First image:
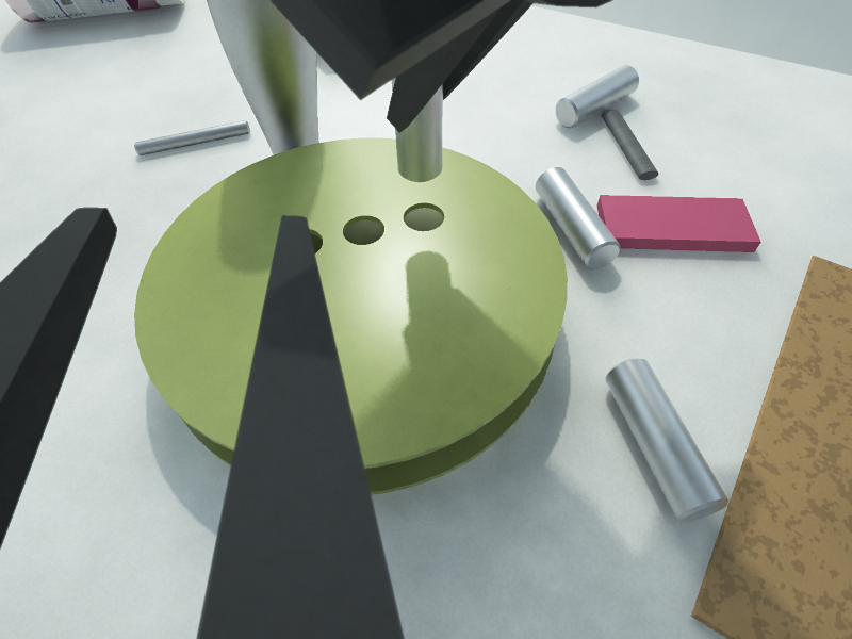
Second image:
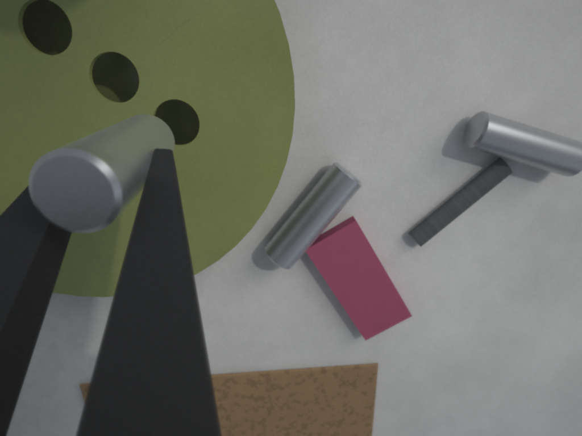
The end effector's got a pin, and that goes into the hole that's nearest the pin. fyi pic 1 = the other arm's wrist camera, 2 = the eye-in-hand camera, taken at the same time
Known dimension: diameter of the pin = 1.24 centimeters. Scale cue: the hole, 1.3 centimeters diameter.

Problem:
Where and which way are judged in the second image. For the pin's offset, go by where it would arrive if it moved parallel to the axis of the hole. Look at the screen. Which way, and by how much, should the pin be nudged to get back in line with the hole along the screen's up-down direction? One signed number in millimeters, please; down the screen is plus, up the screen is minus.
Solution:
-1.3 mm
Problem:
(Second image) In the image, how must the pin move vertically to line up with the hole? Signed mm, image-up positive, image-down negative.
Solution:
+1.3 mm
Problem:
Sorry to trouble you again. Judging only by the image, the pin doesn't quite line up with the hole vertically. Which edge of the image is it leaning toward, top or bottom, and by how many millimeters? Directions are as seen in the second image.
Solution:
Bottom, 1.3 mm
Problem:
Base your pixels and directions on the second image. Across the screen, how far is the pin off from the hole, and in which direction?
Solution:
2.8 mm to the left
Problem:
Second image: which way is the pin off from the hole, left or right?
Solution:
left
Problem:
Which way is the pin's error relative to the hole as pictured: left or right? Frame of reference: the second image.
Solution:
Left
